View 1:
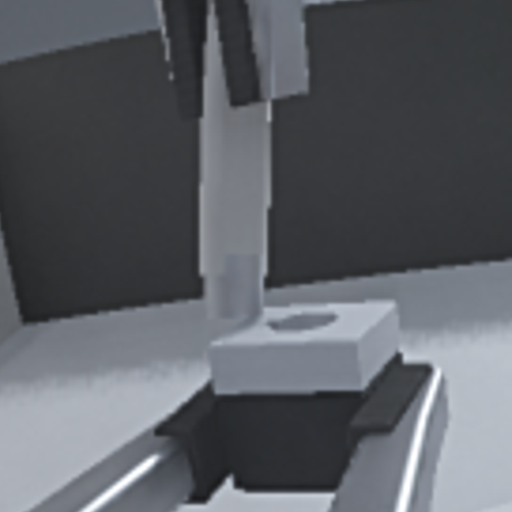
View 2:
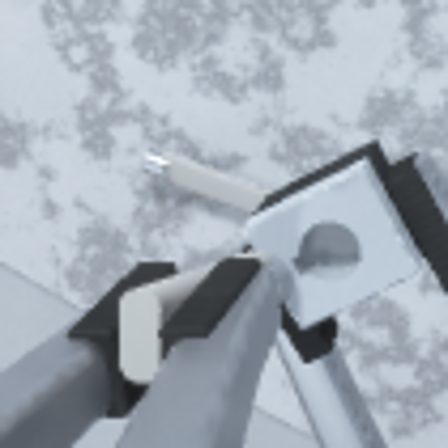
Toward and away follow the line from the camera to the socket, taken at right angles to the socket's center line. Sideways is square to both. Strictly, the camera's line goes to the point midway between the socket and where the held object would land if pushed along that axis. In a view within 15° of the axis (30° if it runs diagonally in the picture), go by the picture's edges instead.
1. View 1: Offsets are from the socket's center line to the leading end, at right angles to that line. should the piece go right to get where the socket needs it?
yes
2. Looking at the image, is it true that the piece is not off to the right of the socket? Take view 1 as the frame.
Yes
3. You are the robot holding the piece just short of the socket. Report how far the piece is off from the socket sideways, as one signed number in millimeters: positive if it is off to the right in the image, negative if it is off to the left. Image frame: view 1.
-10.6 mm
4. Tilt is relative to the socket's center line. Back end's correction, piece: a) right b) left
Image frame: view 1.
b
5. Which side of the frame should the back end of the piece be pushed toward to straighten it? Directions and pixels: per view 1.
Left
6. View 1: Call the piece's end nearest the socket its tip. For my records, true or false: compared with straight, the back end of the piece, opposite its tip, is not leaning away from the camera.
False
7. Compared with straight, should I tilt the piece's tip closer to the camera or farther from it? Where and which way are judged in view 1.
Farther from the camera.
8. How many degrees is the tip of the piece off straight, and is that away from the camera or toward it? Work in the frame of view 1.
11°, toward the camera
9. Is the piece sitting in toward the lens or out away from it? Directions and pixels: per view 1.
out
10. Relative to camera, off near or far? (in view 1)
Far
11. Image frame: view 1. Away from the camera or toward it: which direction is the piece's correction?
Toward the camera.
